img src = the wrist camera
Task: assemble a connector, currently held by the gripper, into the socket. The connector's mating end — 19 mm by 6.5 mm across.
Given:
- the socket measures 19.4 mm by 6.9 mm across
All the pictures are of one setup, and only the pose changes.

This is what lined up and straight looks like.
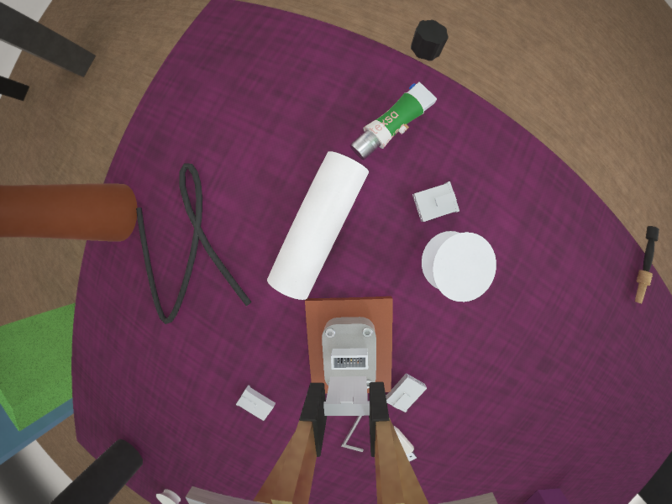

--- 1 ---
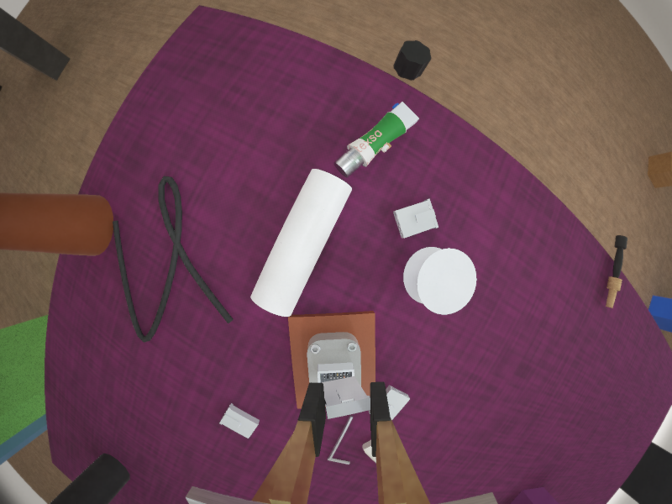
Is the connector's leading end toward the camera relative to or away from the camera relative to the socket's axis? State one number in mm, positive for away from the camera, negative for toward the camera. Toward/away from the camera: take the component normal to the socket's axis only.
-7
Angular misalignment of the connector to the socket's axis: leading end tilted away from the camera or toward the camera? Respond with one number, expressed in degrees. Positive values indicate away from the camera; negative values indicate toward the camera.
+2
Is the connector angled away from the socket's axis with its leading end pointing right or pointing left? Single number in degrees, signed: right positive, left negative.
-9
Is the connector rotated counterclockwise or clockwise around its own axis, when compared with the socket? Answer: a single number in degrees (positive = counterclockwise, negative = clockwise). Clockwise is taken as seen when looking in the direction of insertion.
+4
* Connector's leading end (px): (337, 384)
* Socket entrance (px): (336, 377)
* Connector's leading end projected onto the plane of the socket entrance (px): (335, 368)

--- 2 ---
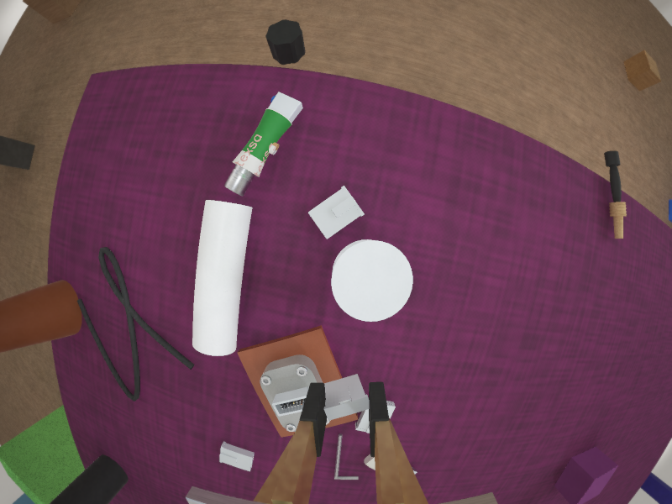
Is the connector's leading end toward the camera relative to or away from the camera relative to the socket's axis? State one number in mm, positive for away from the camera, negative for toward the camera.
-21
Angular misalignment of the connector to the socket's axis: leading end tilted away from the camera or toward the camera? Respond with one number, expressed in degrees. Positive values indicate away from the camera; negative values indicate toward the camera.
+3
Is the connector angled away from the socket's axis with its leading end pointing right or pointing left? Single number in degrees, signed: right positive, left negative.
-4
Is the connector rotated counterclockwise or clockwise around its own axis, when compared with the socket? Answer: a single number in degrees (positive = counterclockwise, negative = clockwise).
-3
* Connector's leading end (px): (341, 383)
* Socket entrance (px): (292, 406)
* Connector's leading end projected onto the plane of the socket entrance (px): (341, 381)

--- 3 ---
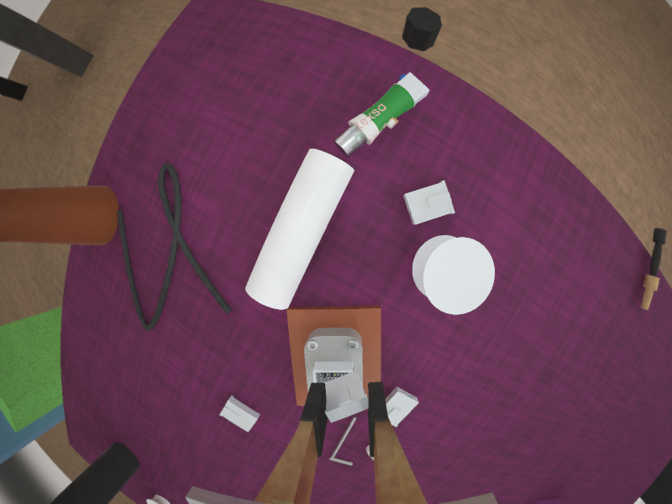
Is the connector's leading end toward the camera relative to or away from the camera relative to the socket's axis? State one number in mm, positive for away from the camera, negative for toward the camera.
-3
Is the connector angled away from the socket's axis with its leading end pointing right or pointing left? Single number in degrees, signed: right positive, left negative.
-10
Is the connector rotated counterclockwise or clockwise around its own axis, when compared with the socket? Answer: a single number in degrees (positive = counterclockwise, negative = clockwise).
+20
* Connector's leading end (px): (341, 381)
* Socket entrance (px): (333, 377)
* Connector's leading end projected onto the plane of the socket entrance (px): (341, 374)

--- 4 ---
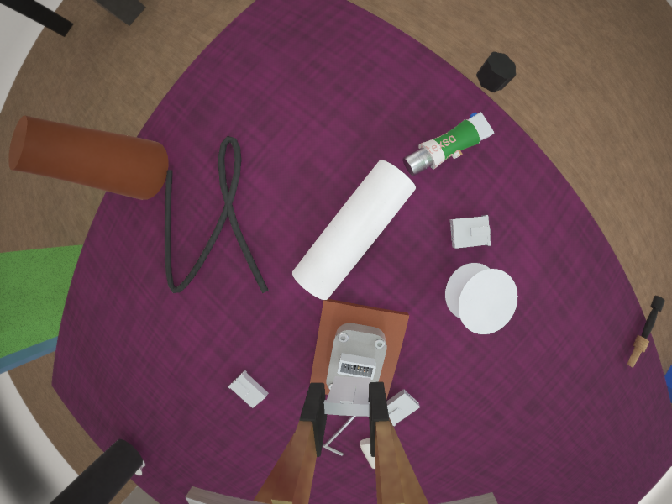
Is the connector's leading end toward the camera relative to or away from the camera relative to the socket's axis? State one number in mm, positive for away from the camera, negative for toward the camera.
-5
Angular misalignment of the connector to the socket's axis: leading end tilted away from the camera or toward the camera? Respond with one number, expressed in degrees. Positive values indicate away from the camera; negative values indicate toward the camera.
+1
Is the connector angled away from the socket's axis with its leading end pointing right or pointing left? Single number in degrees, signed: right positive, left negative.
+4
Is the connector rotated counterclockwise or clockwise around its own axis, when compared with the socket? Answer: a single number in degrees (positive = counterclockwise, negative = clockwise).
+12
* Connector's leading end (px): (353, 381)
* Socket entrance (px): (356, 370)
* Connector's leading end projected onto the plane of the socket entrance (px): (354, 363)

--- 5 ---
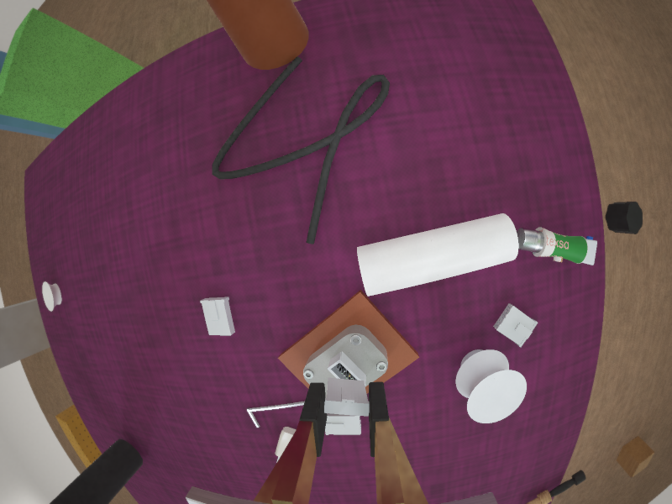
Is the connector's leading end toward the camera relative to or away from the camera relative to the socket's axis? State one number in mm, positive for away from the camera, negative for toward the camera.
0
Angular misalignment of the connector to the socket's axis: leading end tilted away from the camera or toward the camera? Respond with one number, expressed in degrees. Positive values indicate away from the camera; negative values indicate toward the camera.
+8
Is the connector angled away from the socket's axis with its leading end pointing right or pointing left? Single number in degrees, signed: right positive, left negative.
-6
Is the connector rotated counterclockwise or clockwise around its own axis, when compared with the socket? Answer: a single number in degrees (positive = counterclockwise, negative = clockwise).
+42
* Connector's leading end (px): (345, 384)
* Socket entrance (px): (346, 377)
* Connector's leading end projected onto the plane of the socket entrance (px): (346, 377)

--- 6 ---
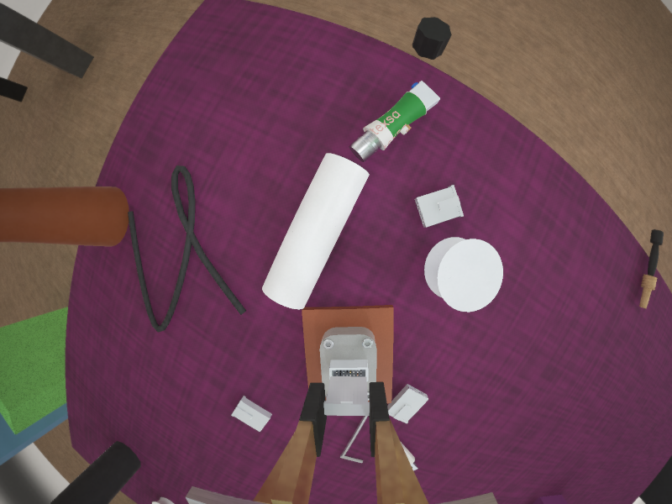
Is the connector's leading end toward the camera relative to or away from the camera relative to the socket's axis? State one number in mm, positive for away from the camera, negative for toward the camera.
-3
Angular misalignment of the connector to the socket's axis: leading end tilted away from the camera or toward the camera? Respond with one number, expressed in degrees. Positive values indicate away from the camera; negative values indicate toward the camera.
-1
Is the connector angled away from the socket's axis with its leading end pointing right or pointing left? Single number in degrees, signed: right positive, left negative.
0
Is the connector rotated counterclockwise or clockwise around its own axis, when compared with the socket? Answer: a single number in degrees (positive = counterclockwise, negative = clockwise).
-2
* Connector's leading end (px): (348, 381)
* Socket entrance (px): (348, 375)
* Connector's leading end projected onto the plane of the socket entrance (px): (348, 370)

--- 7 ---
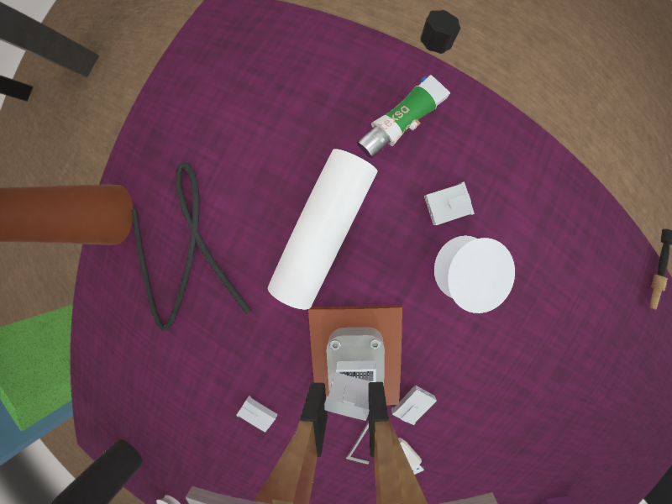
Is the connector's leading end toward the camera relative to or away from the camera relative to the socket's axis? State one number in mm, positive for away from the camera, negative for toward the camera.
-2
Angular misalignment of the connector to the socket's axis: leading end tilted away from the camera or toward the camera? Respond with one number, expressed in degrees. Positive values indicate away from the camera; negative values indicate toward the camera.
0
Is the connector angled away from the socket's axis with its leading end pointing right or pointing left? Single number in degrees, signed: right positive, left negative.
+2
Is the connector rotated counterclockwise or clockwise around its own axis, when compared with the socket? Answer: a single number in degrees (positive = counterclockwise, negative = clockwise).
-17
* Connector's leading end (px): (350, 381)
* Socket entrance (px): (355, 376)
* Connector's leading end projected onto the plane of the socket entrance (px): (351, 373)
